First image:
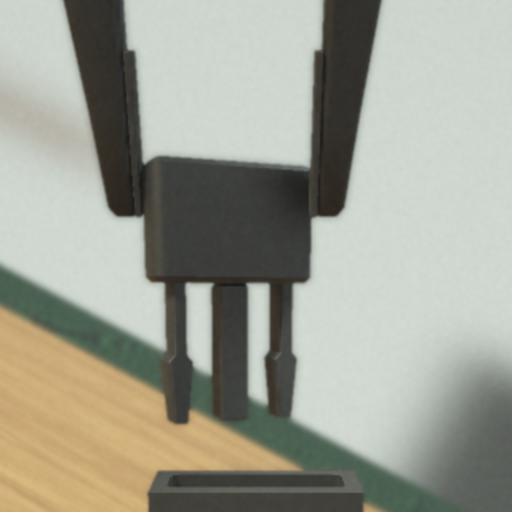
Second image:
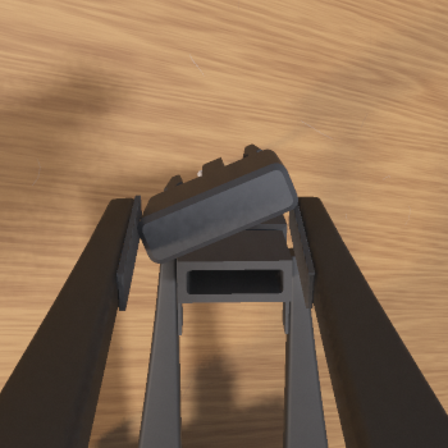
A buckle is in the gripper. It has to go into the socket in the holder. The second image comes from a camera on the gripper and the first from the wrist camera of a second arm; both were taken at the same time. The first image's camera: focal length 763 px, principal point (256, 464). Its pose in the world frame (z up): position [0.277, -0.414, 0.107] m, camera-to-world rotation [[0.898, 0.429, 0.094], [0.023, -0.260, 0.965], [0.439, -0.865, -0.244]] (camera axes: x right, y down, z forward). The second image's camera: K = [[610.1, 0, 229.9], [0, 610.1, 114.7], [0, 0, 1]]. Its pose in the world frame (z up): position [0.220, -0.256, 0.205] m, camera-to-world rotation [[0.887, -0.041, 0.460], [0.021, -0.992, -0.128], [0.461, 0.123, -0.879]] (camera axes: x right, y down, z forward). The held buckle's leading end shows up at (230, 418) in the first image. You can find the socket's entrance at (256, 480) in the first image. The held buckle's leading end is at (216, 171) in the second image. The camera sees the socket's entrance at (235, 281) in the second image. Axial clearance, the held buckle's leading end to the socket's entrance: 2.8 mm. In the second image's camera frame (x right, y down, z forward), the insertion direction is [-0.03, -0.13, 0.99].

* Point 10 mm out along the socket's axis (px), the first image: (256, 408)
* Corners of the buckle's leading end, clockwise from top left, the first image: (166, 419), (279, 412), (292, 417), (175, 425)
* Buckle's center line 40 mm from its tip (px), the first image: (229, 169)
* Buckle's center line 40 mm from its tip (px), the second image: (217, 213)
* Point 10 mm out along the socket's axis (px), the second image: (236, 299)
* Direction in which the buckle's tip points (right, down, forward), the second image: [-0.03, -0.09, 1.00]
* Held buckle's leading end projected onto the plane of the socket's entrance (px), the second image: (216, 168)
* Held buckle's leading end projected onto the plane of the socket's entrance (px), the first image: (230, 434)
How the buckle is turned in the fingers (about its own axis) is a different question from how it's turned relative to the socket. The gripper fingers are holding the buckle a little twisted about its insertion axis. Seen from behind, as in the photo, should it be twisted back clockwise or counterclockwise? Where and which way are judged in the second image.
Clockwise
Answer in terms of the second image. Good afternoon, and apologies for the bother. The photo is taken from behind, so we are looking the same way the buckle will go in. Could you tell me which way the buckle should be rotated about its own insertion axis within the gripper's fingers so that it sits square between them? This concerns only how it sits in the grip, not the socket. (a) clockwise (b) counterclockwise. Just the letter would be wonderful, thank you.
a
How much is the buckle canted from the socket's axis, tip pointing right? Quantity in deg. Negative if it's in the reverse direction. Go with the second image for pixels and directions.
0
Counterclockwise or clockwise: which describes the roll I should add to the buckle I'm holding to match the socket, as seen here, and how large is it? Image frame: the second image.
Clockwise, 22°.
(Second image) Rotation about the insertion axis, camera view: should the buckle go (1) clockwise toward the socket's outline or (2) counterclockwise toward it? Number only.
1
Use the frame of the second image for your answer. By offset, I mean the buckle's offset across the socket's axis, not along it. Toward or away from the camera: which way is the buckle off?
Toward the camera
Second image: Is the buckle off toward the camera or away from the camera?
toward the camera
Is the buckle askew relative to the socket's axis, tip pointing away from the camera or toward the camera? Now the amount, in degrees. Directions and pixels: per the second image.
Away, 2°
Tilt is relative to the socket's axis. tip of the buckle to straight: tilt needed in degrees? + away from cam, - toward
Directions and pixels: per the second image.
-2°
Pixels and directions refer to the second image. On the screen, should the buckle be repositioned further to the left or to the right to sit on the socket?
It should be repositioned further to the right.
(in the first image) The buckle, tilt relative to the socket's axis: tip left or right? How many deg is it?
0°
